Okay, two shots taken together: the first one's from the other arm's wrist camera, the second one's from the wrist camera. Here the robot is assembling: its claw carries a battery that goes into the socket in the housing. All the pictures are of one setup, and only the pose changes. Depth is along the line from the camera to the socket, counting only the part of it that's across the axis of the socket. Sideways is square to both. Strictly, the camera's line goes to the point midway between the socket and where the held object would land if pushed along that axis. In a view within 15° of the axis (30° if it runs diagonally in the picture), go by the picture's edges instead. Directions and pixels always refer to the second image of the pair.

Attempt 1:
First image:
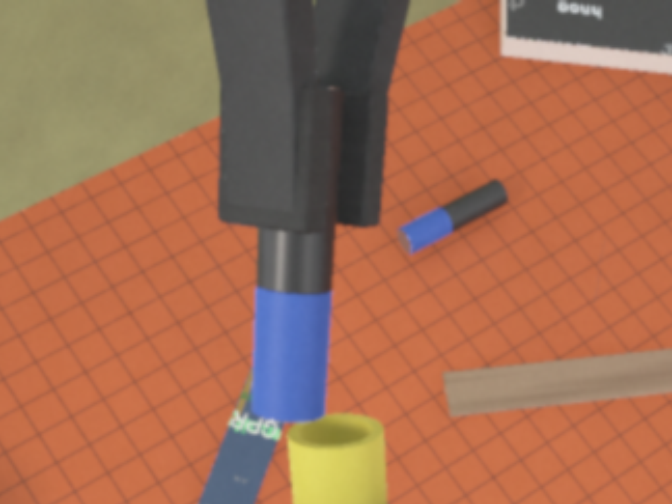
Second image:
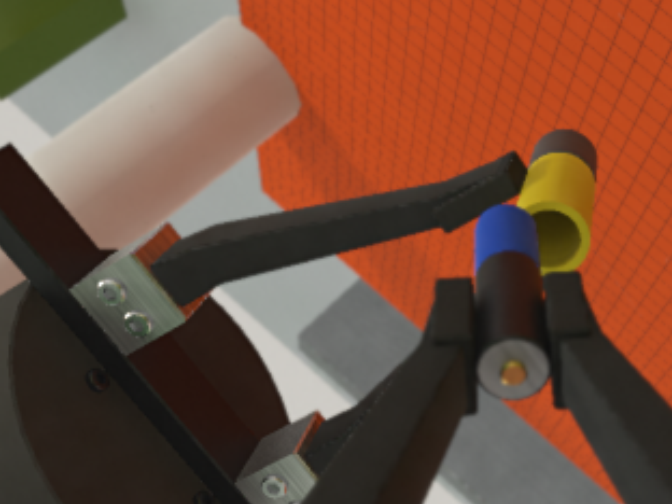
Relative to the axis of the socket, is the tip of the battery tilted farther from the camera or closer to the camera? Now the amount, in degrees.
closer, 2°
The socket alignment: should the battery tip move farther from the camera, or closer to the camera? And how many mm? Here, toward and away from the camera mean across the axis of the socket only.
farther, 1.6 mm
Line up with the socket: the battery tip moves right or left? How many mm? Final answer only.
right, 7.8 mm

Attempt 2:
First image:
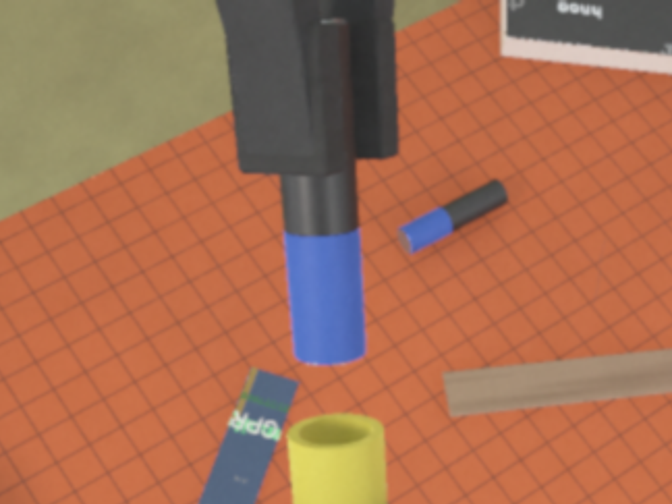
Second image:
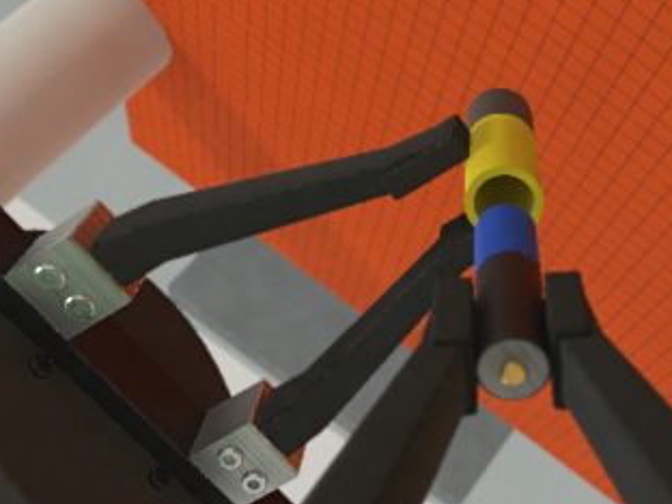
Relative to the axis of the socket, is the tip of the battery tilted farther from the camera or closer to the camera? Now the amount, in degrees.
0°
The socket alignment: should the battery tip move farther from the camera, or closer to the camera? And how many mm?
0.0 mm
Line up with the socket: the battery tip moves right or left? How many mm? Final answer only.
0.0 mm

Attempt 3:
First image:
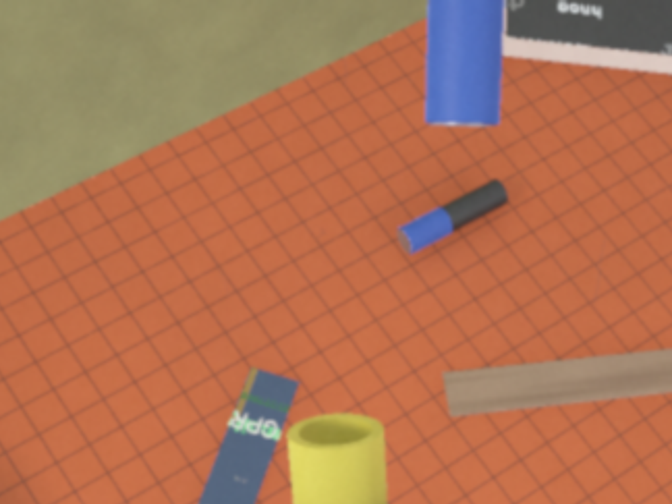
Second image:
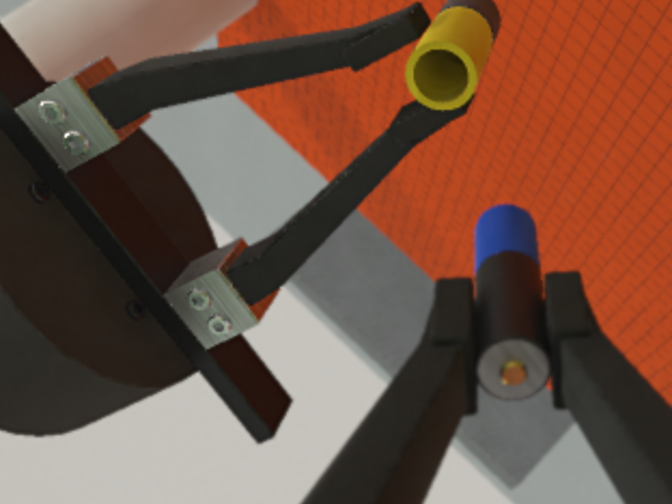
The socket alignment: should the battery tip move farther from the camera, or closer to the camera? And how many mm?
closer, 7.2 mm
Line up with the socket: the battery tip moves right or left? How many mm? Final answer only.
left, 21.1 mm

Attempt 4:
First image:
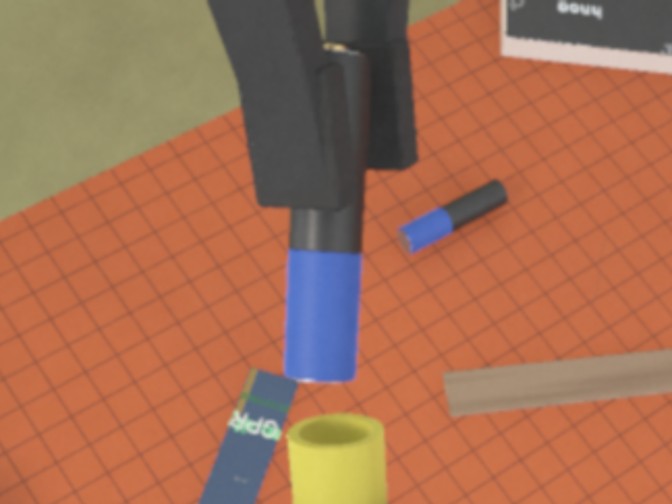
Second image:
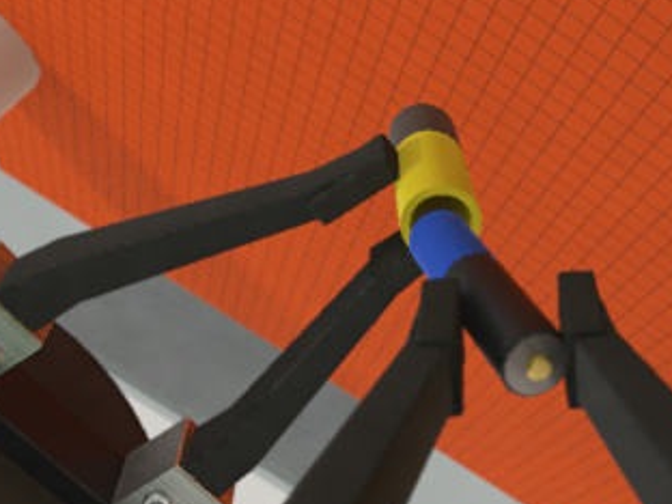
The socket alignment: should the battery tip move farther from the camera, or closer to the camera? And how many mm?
farther, 1.5 mm
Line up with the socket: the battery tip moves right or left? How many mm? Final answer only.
right, 1.1 mm

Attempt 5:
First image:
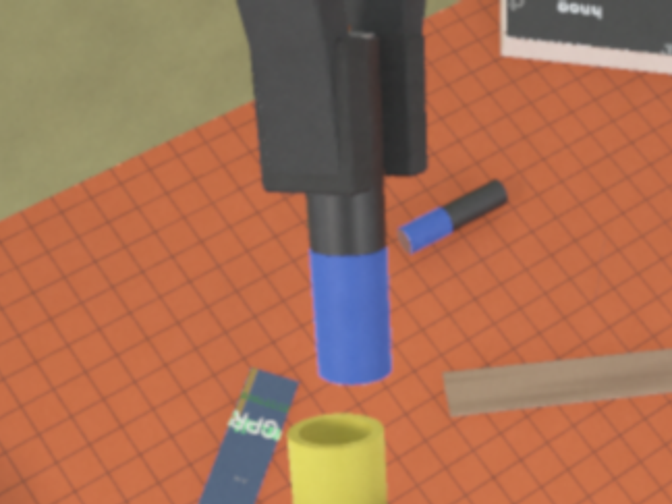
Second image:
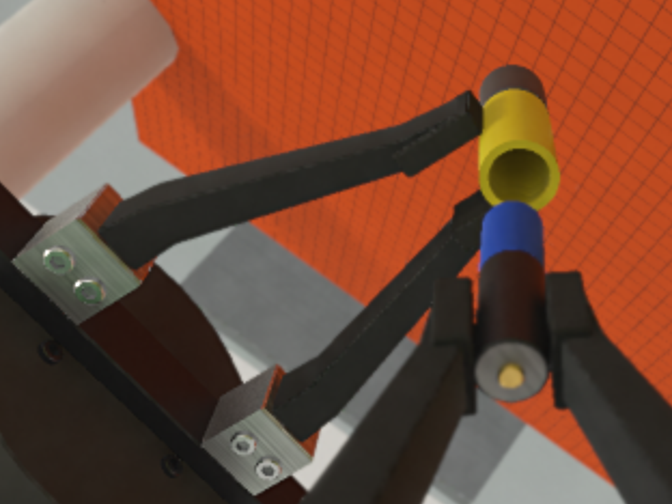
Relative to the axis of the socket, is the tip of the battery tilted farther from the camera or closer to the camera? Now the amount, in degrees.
closer, 1°
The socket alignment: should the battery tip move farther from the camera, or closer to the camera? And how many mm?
closer, 4.9 mm
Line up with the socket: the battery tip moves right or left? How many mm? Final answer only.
right, 1.9 mm

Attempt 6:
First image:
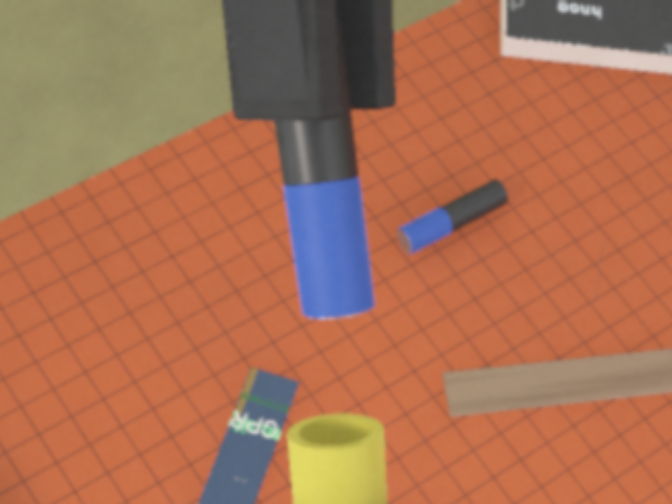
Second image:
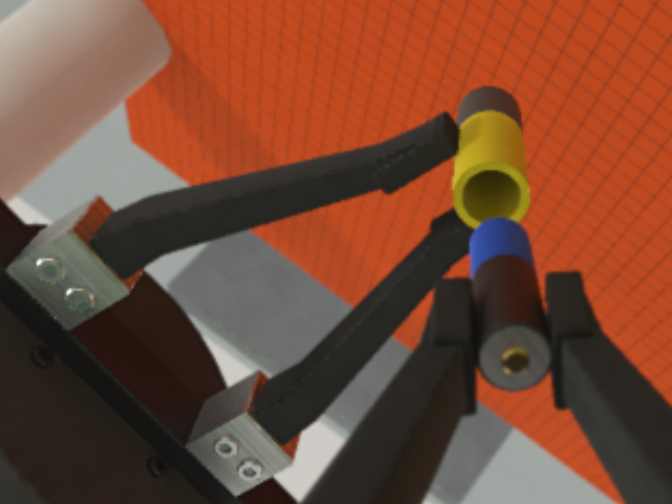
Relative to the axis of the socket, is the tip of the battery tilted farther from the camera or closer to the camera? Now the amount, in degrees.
farther, 6°
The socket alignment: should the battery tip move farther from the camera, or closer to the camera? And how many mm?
closer, 1.2 mm
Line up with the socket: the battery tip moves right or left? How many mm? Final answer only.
left, 1.2 mm
